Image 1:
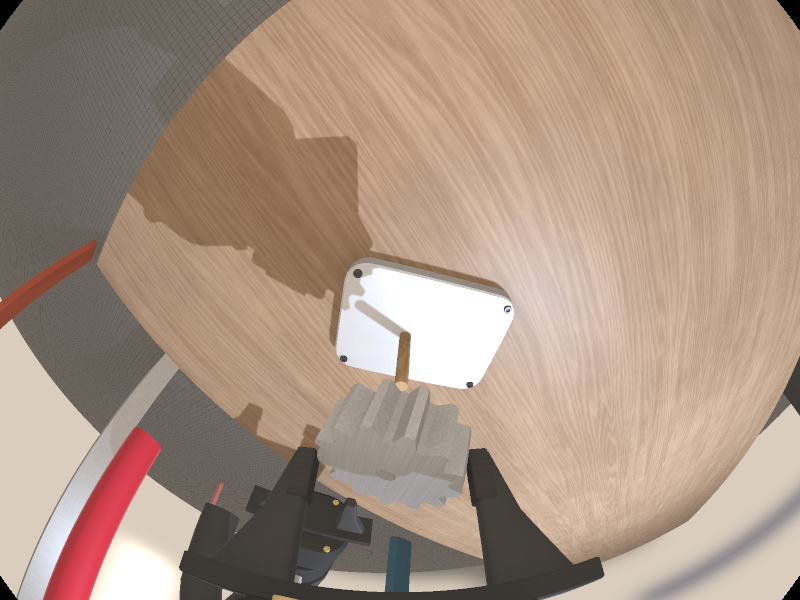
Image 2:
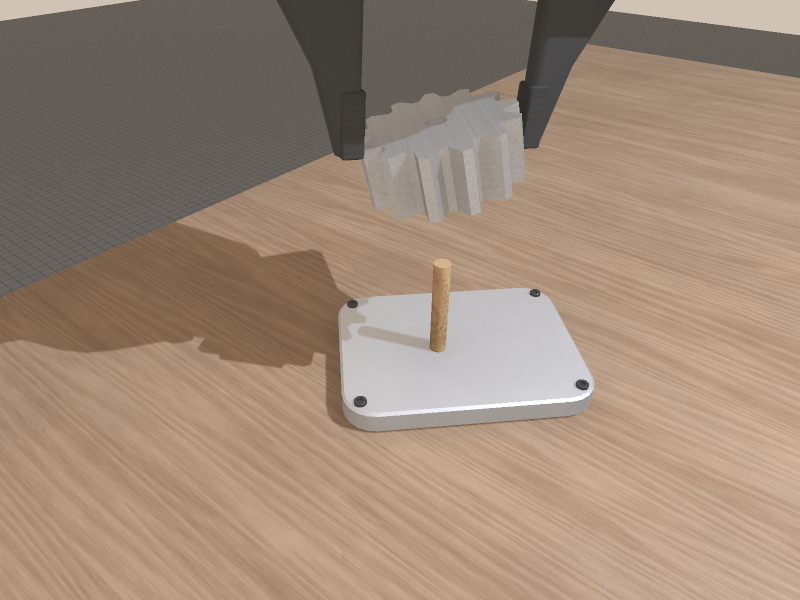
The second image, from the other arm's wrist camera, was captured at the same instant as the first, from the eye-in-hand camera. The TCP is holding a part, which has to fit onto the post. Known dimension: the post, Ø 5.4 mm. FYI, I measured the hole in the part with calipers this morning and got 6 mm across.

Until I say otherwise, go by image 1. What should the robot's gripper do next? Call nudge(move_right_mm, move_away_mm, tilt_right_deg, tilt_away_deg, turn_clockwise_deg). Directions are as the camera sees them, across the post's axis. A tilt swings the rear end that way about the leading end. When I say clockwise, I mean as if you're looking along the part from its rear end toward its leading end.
nudge(-1.5, 4.9, 11, 2, 0)
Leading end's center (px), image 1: [401, 430]
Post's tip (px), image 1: [401, 386]
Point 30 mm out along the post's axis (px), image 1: [395, 451]
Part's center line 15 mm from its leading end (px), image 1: [388, 468]
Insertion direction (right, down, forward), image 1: [0.06, -0.51, 0.86]
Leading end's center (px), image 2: [445, 180]
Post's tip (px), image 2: [442, 263]
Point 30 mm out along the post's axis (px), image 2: [448, 170]
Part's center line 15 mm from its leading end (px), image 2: [437, 130]
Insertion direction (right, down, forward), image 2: [-0.01, 0.80, 0.60]
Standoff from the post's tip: 24.6 mm
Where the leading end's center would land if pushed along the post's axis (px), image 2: [441, 254]
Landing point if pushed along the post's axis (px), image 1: [405, 377]
